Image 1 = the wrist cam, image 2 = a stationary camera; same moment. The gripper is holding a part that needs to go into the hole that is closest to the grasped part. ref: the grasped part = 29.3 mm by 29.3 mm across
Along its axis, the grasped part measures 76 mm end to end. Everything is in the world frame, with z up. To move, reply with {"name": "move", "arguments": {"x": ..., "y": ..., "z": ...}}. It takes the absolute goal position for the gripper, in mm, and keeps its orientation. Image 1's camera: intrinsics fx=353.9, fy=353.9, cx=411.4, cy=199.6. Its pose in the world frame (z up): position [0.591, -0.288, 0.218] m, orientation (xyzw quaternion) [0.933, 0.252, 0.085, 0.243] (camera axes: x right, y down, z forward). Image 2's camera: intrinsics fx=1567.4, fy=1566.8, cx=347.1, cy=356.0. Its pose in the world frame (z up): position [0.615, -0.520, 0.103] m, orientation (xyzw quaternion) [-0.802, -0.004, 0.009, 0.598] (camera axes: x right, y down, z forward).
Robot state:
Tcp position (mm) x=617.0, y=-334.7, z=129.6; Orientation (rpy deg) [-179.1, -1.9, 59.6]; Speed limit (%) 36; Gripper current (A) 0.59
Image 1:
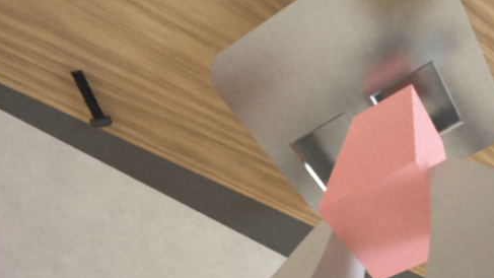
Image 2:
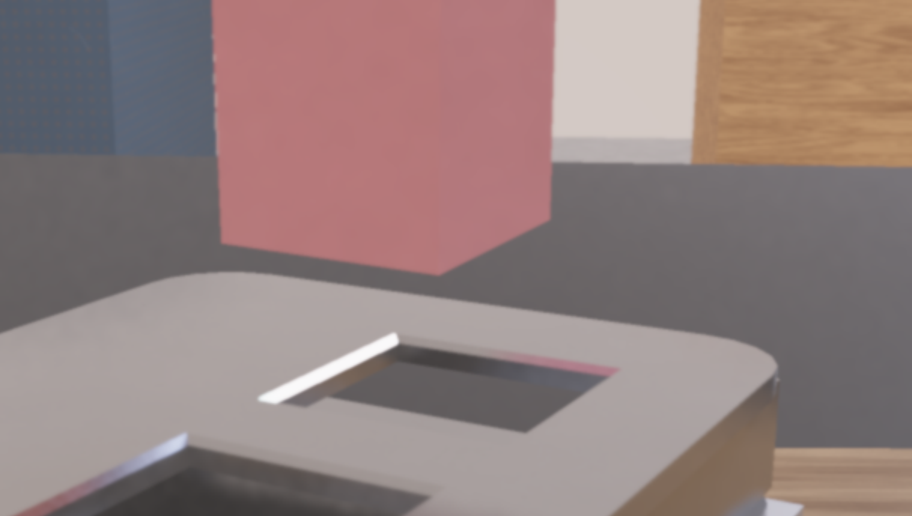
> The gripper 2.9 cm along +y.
{"name": "move", "arguments": {"x": 617.0, "y": -305.7, "z": 129.6}}
